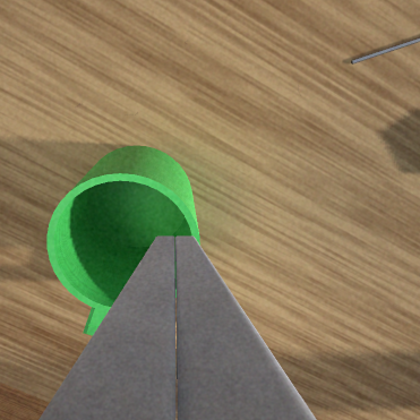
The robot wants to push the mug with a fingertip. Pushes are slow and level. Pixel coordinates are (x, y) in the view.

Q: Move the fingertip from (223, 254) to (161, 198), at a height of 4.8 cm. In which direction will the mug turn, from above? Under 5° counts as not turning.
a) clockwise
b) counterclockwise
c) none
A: b
